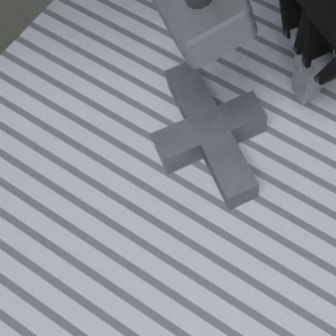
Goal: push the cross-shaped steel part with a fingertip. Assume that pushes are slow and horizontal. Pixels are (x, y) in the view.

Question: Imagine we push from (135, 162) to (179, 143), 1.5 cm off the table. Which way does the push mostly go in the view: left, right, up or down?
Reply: right

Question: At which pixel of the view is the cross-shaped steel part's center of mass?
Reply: (210, 132)

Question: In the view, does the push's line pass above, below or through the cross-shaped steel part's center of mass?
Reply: Through it

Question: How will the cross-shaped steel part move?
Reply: It slides along with almost no turn.
